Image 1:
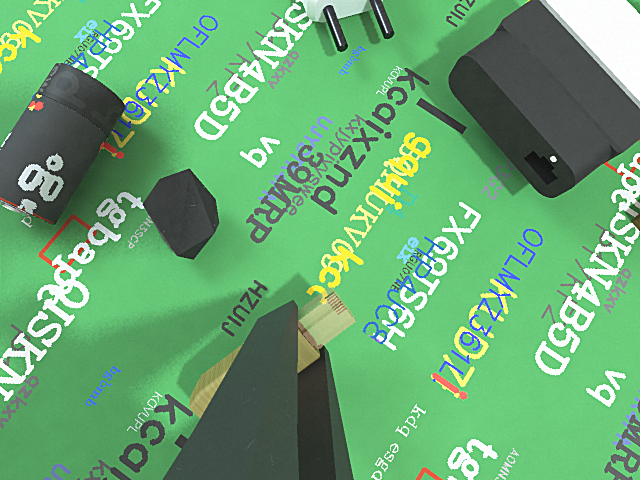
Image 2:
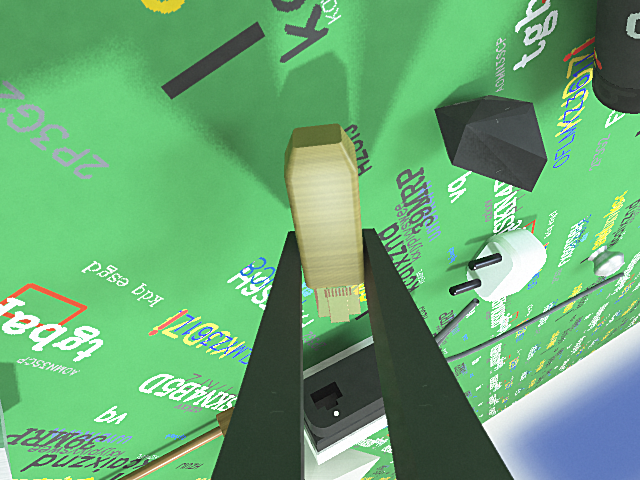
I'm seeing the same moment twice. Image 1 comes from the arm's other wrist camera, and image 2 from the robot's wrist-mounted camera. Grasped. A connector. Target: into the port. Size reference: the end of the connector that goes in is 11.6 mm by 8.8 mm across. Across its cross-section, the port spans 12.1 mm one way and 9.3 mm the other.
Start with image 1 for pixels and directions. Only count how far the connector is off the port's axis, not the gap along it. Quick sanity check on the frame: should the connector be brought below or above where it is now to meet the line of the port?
Below

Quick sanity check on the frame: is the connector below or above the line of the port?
Above

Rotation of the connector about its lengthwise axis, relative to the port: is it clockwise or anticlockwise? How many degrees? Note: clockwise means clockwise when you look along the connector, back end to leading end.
25° clockwise

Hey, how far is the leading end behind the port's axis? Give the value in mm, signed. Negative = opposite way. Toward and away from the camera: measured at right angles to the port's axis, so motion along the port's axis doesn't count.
-2

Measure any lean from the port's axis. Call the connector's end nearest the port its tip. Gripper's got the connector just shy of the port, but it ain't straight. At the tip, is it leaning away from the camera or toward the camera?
Toward

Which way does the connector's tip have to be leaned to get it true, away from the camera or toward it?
Away

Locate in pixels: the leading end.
[343, 303]

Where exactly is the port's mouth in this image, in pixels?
[540, 168]

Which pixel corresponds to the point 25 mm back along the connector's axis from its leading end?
[278, 351]

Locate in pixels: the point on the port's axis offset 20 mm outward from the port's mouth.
[496, 202]

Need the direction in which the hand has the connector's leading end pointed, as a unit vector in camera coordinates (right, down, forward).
[0.80, -0.60, -0.04]

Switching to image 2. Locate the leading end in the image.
[339, 306]

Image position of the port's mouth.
[326, 395]

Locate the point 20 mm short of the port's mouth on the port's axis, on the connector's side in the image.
[325, 379]

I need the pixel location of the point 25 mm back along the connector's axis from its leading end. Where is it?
[330, 243]

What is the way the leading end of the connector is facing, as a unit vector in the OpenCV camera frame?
[0.11, 0.71, 0.70]

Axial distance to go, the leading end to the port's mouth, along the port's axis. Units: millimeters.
81 mm

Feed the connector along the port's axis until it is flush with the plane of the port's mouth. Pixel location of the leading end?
[338, 395]

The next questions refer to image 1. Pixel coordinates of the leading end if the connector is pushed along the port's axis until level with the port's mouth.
[535, 155]

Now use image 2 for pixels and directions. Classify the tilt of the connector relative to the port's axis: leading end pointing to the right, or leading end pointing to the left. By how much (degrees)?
5° right

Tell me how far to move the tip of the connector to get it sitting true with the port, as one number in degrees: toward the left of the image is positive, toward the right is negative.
5°
